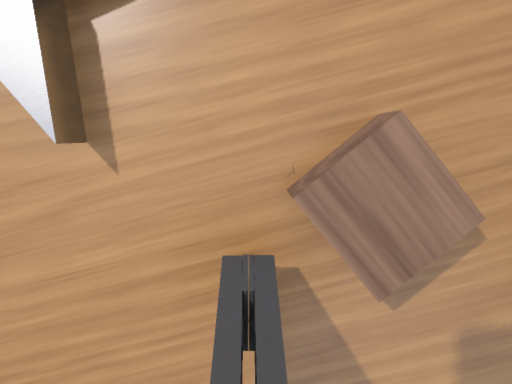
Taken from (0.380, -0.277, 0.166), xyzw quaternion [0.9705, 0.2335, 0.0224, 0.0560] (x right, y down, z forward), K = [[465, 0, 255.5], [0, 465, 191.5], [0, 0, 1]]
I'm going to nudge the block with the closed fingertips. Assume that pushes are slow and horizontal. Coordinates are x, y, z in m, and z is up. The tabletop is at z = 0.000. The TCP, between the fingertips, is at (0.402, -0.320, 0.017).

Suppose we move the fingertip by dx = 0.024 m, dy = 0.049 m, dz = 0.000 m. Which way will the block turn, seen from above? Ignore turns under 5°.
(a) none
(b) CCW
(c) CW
c

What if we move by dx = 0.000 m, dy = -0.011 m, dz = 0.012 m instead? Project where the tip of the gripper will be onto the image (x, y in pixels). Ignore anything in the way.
(232, 327)

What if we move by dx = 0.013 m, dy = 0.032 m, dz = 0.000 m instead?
(329, 215)

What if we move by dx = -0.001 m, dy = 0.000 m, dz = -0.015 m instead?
(245, 268)

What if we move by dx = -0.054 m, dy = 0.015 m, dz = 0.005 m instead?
(113, 169)
